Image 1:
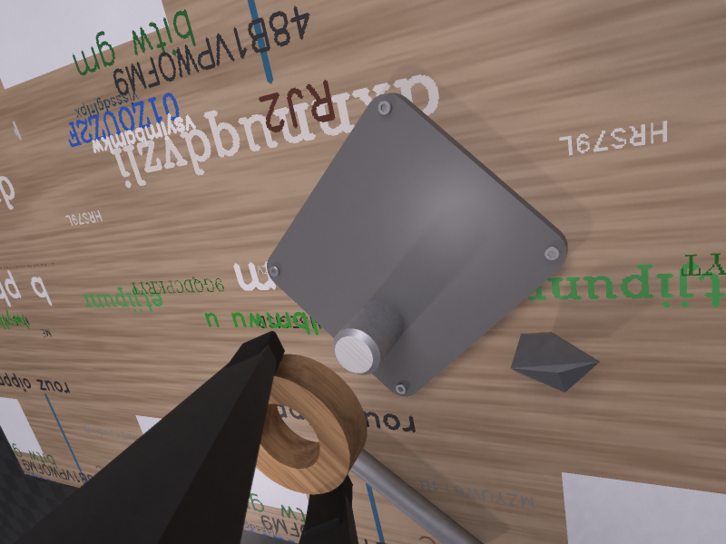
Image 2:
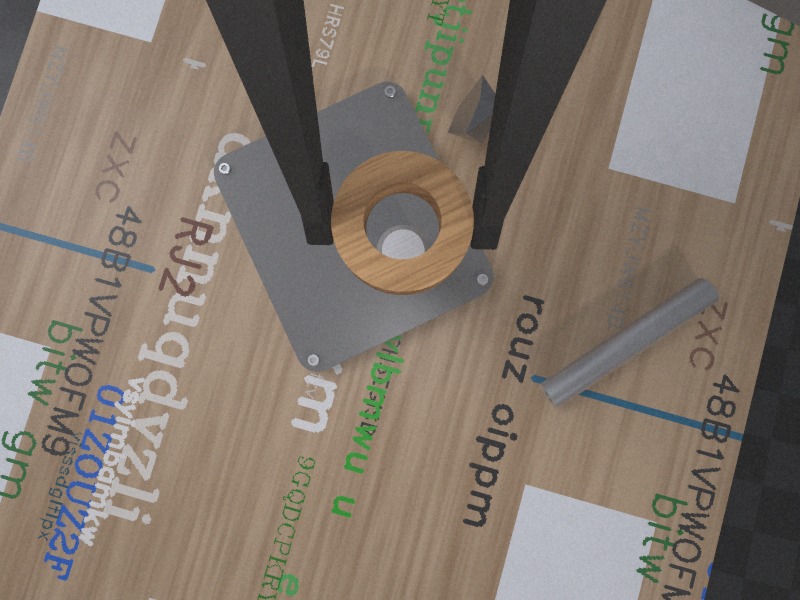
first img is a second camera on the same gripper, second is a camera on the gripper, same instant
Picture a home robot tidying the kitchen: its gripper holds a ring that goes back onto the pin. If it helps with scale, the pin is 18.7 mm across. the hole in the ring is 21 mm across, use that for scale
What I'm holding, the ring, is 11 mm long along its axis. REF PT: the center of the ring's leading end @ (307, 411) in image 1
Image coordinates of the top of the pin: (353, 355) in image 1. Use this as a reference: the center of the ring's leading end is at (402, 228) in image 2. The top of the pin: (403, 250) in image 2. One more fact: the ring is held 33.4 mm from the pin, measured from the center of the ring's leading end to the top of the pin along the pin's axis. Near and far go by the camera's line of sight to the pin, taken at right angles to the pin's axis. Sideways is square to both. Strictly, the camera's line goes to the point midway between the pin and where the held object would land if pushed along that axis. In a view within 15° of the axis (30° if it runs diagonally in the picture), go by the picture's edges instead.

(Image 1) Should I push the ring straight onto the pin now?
Yes. It's lined up and straight, so push it straight on.
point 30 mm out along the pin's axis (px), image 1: (310, 405)
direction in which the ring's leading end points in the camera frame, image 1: [0.41, -0.35, 0.84]
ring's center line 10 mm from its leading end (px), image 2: (402, 221)
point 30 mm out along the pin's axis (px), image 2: (402, 234)
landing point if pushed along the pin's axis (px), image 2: (403, 247)
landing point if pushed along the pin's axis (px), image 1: (355, 354)
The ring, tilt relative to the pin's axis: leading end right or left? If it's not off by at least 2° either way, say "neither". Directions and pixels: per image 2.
neither
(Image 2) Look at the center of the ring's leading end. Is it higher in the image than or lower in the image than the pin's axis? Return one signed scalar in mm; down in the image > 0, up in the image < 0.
-1
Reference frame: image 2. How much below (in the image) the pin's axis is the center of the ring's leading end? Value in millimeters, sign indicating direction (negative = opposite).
-1
